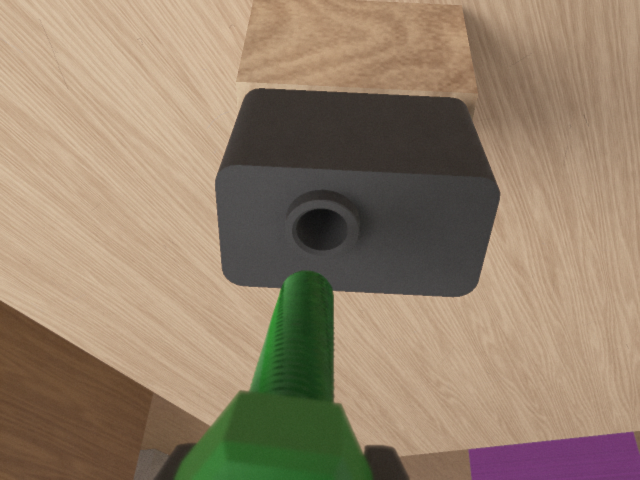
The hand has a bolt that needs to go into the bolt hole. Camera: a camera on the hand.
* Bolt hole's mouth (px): (321,232)
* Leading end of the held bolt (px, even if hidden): (306,295)
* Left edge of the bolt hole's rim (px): (295,230)
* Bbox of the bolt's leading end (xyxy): [281, 271, 331, 319]
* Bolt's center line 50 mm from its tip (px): (295,368)
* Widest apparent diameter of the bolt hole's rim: 52 px
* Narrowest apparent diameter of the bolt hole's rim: 42 px
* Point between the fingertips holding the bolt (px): (286,452)
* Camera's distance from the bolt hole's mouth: 19.7 cm
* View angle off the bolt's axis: 18°
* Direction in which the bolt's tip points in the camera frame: [0.02, -0.21, 0.98]
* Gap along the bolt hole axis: 32.8 mm
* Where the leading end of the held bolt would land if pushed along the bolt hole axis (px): (312,229)

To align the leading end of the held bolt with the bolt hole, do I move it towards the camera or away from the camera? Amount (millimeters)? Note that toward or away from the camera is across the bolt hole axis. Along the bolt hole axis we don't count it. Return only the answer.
Away, 0.8 mm

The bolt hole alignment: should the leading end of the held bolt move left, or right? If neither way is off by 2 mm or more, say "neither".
Right

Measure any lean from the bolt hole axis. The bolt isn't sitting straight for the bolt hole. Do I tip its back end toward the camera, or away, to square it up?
Away

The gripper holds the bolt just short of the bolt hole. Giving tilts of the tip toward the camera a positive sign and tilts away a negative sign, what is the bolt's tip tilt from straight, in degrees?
-25°
